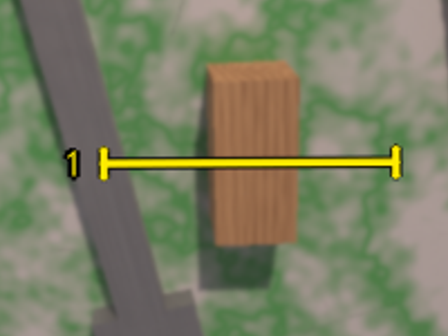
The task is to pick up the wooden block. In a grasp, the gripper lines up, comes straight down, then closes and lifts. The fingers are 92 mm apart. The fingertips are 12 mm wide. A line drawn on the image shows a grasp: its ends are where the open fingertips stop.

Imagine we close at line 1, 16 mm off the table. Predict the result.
It's held firmly, and lifts cleanly.
